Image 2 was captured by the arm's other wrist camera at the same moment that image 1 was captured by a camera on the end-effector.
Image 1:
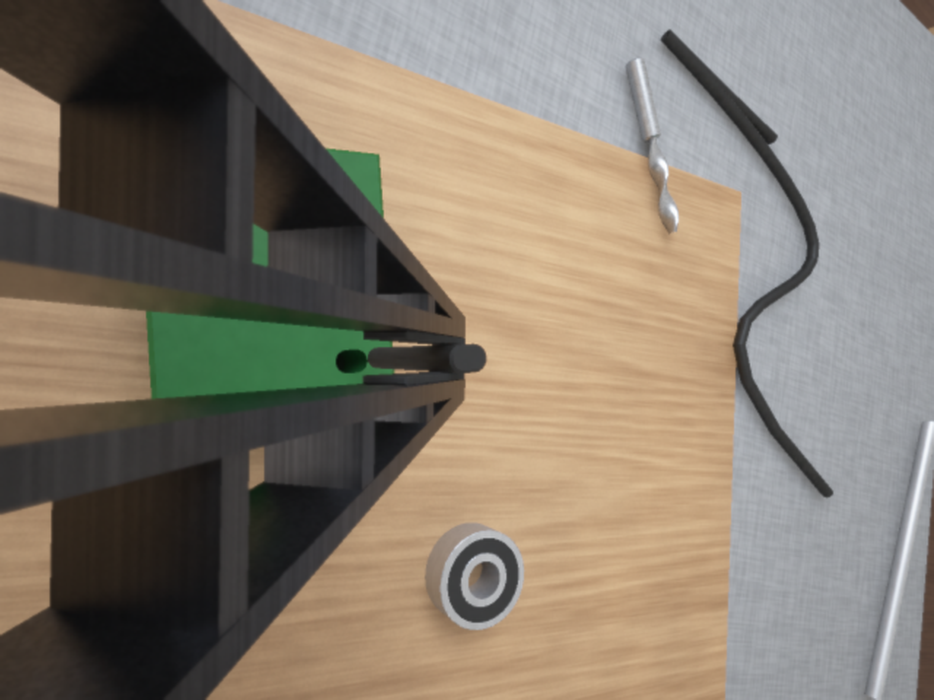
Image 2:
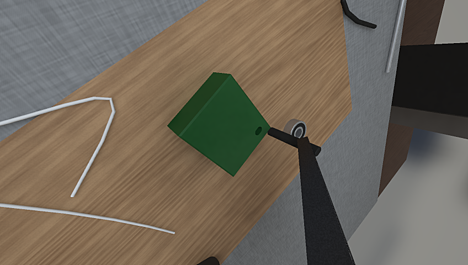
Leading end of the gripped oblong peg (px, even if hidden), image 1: (381, 357)
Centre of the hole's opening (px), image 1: (351, 361)
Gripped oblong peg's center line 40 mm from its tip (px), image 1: (454, 358)
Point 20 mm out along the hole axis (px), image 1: (377, 358)
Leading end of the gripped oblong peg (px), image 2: (270, 130)
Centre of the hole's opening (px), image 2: (258, 130)
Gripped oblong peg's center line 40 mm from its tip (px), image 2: (311, 148)
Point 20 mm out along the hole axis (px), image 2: (274, 138)
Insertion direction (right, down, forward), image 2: [-0.57, -0.31, 0.76]
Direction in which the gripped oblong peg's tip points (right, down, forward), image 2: [-0.58, -0.33, 0.74]
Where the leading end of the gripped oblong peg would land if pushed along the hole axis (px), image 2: (261, 127)
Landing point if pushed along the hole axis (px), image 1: (366, 359)
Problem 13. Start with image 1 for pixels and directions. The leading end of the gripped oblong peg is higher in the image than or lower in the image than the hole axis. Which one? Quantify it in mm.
Higher, 0.2 mm
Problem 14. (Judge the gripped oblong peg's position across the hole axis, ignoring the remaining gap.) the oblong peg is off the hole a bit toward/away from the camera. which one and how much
away, 4.1 mm
